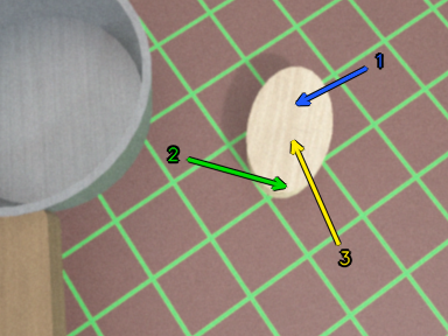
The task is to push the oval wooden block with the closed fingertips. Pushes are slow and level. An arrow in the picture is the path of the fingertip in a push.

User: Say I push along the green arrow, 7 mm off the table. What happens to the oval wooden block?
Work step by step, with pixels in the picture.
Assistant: The push goes from (189, 159) to (284, 186).
In the picture, it goes mostly right.
The center of mass is at (288, 132).
The push's line passes below the center of mass.
Pushing right, below the center of mass, turns it counterclockwise.
Answer: It slides, and turns counterclockwise by about 50° (seen from above).
